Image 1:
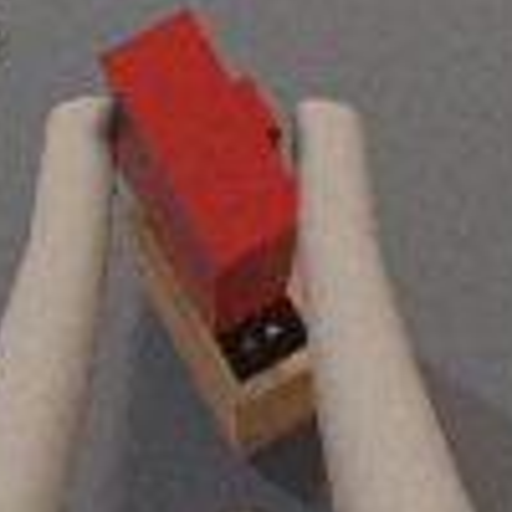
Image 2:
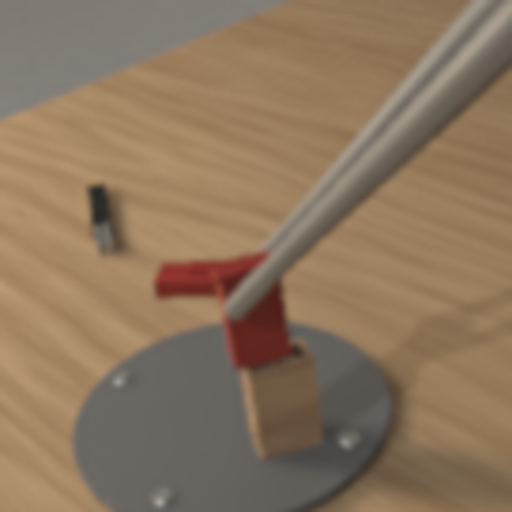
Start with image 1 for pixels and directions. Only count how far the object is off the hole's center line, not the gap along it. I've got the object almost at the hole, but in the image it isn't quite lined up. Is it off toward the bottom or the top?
top
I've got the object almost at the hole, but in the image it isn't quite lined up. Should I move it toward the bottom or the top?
bottom
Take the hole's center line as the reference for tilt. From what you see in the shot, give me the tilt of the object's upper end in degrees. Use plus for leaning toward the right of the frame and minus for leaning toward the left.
2°
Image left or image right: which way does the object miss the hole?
Image left
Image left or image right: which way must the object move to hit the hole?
Image right
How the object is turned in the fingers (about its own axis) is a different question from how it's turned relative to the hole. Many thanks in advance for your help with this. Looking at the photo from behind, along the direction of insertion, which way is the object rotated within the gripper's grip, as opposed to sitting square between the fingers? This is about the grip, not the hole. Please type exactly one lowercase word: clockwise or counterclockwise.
counterclockwise
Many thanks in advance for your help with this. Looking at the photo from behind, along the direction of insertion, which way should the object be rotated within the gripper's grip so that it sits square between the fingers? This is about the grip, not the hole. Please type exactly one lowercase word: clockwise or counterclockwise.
clockwise
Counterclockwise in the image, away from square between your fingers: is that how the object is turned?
Yes
